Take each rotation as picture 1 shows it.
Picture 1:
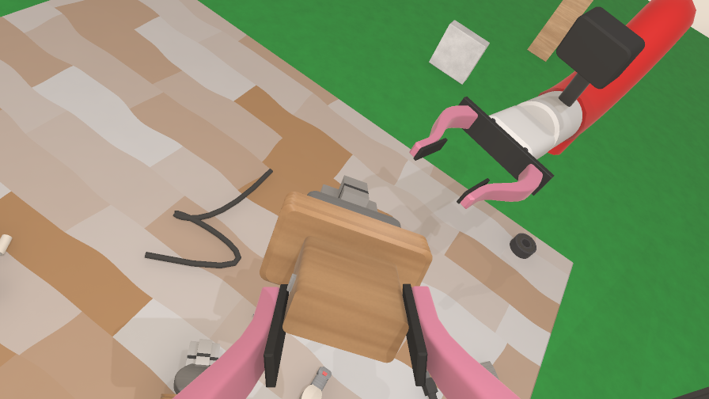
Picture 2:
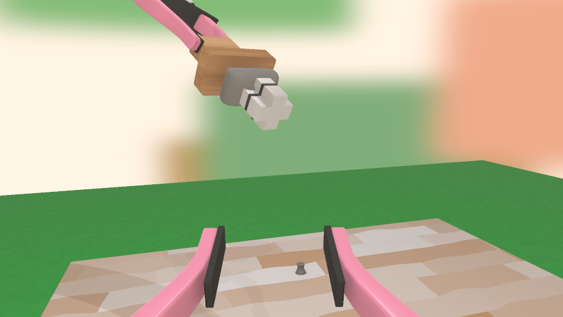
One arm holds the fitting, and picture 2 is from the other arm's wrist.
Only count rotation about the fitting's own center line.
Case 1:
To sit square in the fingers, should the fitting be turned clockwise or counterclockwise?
counterclockwise
